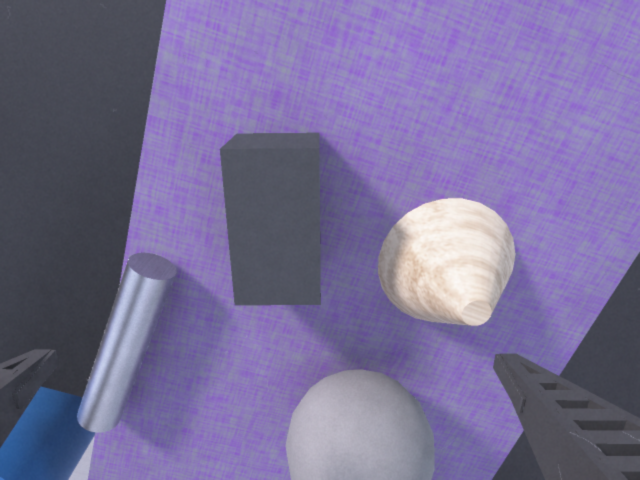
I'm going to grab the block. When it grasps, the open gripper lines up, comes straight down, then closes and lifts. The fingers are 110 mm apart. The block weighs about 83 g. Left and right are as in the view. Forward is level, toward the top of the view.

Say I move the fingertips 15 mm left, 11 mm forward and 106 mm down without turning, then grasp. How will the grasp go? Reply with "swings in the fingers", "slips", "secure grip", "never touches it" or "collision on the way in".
secure grip

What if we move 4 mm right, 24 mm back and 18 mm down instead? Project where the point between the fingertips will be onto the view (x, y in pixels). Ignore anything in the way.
(298, 385)

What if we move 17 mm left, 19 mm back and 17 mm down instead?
(228, 373)

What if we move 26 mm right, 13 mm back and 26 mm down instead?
(366, 341)
